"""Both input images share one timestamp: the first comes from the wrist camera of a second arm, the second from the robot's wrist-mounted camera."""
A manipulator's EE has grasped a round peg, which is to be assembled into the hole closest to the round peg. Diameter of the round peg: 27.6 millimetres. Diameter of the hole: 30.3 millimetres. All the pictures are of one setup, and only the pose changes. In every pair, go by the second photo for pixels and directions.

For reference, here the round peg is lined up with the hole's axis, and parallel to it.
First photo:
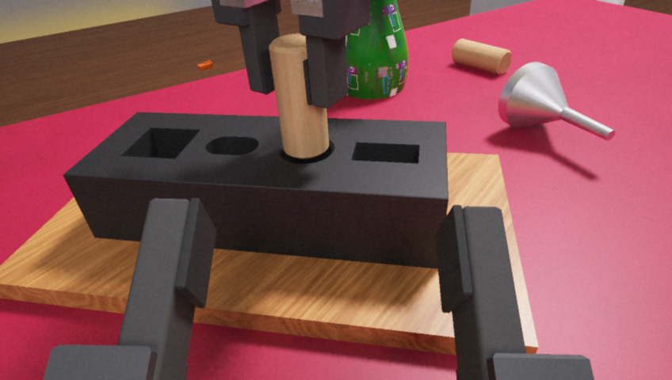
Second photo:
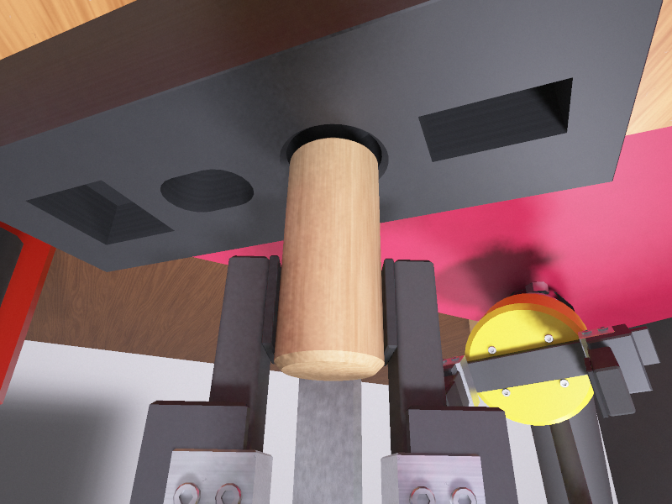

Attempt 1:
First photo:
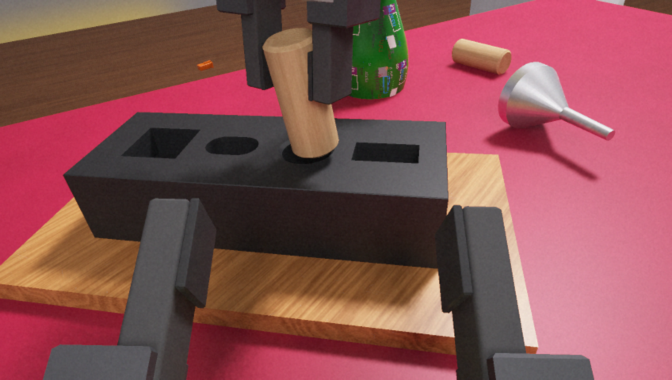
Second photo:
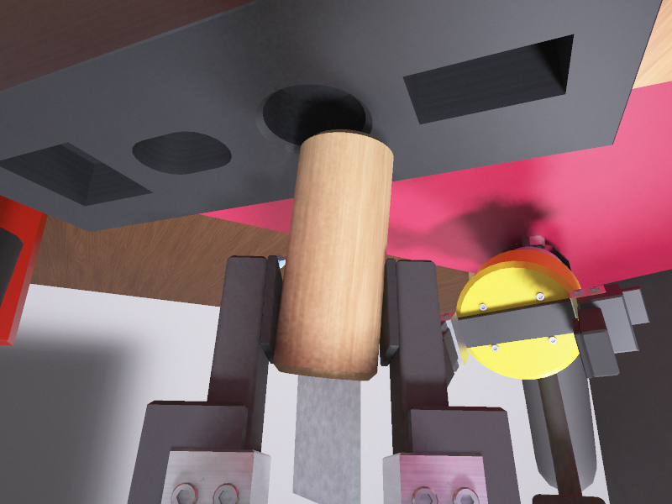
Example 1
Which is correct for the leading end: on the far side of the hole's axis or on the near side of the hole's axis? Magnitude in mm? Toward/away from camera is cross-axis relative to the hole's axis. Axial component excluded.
far side, 3 mm

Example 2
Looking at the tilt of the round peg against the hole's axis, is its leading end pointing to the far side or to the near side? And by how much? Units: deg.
near side, 6.2°
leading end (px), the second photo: (347, 149)
